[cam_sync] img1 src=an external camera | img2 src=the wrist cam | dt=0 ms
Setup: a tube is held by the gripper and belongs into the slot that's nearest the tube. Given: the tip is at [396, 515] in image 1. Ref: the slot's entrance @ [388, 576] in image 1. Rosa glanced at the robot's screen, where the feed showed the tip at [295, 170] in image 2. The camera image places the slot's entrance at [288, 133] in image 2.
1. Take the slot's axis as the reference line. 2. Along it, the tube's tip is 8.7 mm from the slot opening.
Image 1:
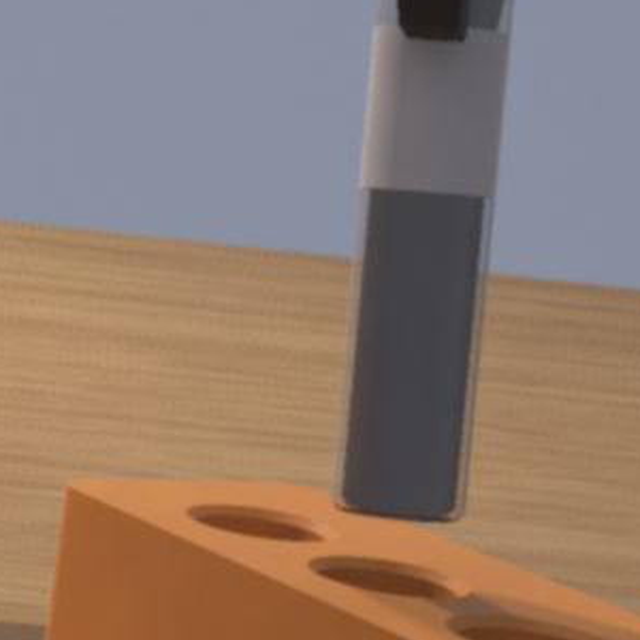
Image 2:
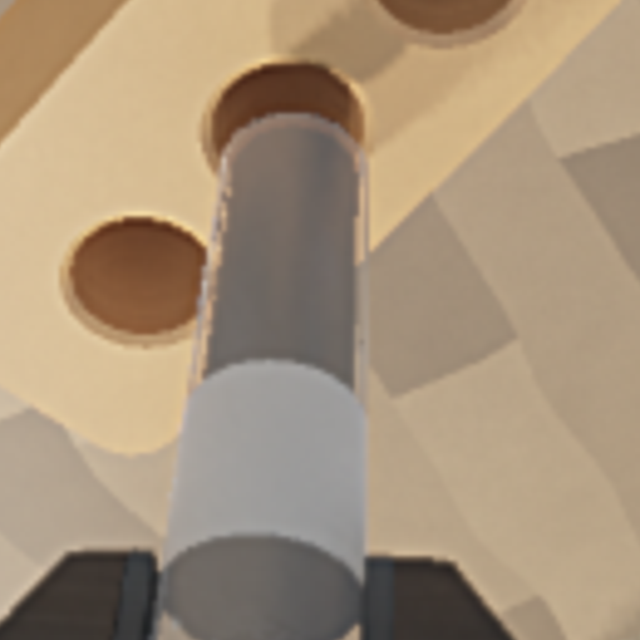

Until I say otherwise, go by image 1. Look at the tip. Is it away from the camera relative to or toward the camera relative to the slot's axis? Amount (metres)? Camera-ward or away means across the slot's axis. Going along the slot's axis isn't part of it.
Toward, 0.0005 m
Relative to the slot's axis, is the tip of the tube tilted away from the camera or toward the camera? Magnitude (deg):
Toward, 6 deg
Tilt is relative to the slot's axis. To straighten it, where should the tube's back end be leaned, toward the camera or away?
It should be leaned toward the camera.
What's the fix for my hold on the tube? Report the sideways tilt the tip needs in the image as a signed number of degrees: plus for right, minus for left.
-3°
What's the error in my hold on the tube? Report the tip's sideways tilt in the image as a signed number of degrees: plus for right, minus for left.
3°
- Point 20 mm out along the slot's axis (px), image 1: [410, 432]
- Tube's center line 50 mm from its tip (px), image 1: [431, 146]
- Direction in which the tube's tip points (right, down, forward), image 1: [-0.09, 1.00, 0.04]
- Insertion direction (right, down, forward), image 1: [-0.11, 0.98, 0.15]
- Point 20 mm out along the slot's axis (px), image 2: [295, 221]
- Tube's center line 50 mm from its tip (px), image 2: [271, 474]
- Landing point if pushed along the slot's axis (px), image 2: [292, 134]
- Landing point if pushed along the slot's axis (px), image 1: [387, 577]
